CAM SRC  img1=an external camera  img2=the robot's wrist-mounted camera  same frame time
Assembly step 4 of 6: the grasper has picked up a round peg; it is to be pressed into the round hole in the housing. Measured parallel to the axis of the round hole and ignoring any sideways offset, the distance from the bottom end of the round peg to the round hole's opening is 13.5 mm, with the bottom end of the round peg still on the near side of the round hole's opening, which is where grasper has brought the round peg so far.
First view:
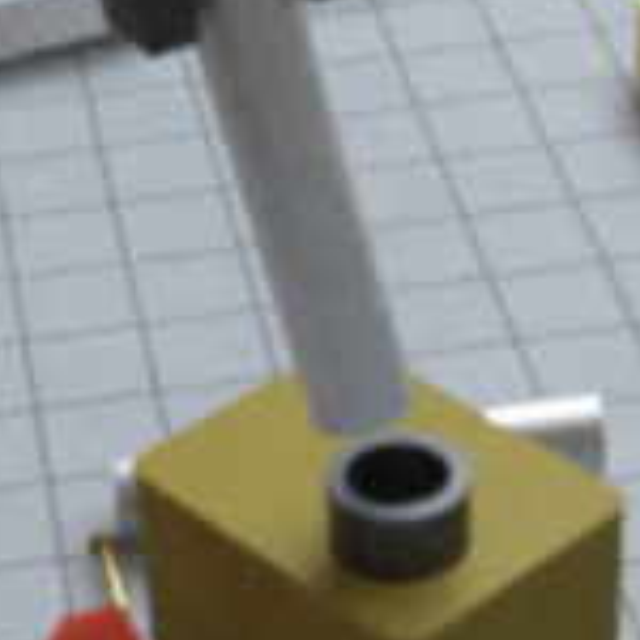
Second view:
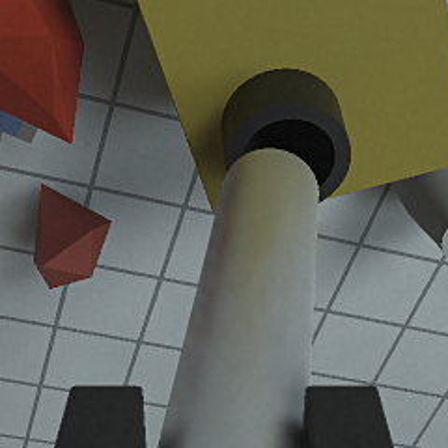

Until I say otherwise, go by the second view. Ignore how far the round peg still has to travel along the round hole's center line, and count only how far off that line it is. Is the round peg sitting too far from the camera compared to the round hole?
No
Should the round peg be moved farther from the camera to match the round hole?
Yes
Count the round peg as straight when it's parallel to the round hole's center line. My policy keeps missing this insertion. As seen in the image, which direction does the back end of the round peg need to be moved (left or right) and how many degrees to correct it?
Right, 6.9 degrees
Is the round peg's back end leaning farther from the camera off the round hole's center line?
no
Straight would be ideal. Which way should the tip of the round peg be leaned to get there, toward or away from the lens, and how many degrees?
Toward the lens, 12.0°
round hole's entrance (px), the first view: (397, 474)
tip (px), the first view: (363, 407)
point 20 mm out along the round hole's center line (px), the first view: (394, 371)
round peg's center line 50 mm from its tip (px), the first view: (277, 123)
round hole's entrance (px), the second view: (288, 160)
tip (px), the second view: (270, 194)
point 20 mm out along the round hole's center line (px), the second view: (300, 224)
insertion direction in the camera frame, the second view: [-0.06, -0.68, 0.73]
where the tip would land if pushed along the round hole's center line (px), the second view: (263, 152)
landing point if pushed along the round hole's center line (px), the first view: (365, 476)
